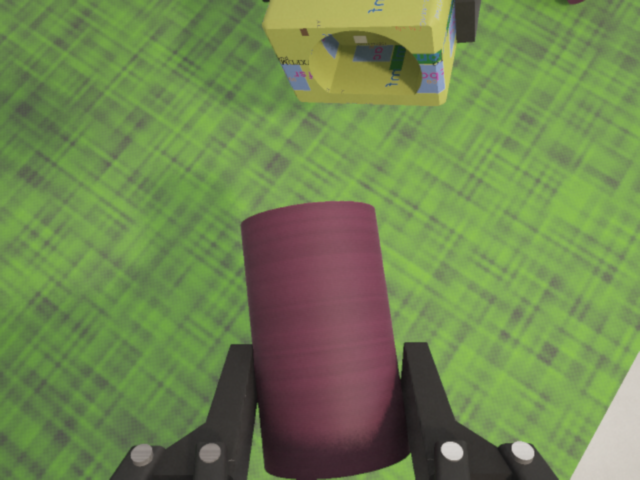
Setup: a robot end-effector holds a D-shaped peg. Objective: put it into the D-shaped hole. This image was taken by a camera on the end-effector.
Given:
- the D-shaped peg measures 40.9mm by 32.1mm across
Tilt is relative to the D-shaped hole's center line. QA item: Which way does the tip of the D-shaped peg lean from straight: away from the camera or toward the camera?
The tip leans 8° toward the camera.
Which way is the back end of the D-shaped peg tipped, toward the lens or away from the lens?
Away from the lens
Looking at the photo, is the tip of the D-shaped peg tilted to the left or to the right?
To the left.
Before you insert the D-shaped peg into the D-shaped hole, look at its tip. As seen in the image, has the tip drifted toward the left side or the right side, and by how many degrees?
The left side, 21 degrees
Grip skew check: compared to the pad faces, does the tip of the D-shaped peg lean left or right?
left
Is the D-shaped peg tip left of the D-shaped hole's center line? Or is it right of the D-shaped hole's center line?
left
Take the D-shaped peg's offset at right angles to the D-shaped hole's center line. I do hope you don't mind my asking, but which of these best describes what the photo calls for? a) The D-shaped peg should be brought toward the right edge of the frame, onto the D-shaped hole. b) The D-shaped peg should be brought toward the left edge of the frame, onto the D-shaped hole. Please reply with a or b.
a
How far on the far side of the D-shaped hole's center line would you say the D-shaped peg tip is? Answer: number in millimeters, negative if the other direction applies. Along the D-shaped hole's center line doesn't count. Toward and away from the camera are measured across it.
-12.4
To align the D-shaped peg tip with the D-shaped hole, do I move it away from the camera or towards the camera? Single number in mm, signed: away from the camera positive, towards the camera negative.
12.4
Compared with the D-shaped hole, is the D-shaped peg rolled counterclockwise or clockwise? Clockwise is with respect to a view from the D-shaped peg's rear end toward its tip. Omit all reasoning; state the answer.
clockwise
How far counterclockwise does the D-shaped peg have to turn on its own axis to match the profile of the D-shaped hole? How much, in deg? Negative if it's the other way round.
15
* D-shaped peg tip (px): [308, 218]
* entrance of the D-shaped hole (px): [364, 72]
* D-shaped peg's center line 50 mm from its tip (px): [328, 388]
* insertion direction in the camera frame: [0.24, -0.91, 0.33]
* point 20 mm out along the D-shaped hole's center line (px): [352, 118]
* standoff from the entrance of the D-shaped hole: 66.1 mm
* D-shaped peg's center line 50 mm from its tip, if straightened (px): [263, 385]
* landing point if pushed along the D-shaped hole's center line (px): [354, 46]
